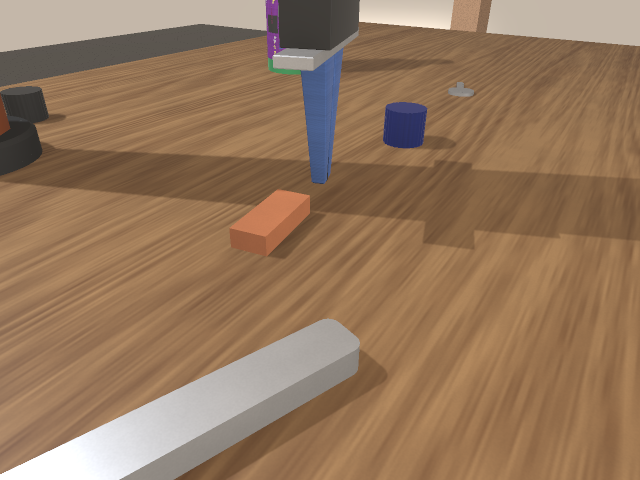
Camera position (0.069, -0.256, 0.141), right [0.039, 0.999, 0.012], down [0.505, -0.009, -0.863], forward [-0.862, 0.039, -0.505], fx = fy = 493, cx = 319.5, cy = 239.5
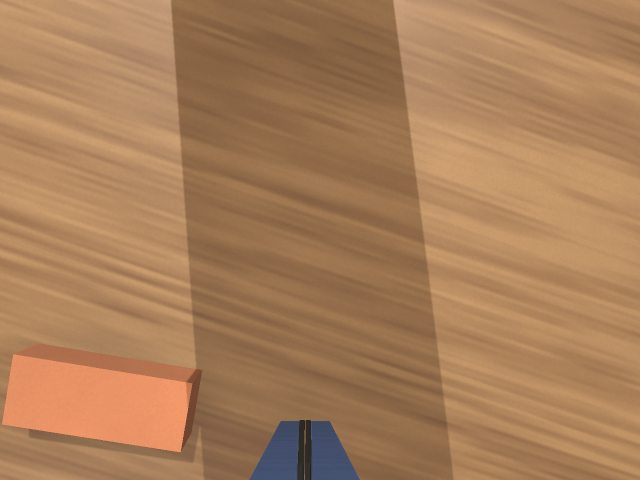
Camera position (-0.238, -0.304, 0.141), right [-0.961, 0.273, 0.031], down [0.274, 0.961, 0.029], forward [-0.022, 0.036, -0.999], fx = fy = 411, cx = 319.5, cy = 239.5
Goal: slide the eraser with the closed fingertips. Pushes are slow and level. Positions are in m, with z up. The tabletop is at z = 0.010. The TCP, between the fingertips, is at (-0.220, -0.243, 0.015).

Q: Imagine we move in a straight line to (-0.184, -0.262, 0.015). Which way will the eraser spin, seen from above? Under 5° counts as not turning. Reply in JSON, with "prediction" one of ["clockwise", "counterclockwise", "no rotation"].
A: {"prediction": "no rotation"}

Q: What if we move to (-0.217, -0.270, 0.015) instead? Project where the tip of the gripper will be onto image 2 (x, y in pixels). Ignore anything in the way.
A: (270, 353)
